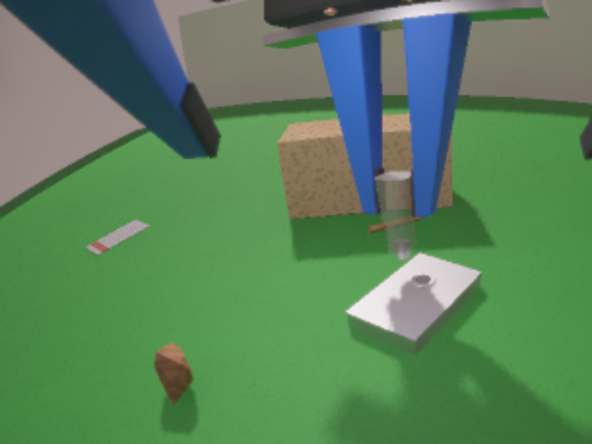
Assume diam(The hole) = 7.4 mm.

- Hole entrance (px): [423, 279]
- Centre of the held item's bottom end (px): [403, 257]
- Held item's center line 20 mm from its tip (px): [399, 215]
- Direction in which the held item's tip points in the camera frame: [0.10, 0.89, 0.45]
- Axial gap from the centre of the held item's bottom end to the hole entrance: 7 mm
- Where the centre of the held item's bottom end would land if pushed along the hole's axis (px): [403, 270]

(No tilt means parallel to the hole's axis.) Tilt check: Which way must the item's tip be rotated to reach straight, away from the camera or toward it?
The tip must be rotated 7° away from the camera.

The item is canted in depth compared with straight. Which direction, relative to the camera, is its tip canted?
Toward the camera

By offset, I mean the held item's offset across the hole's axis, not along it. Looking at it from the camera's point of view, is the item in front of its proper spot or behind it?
behind

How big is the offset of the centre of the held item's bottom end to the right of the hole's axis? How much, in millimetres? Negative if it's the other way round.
-9

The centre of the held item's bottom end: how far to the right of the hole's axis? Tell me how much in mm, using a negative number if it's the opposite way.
-9
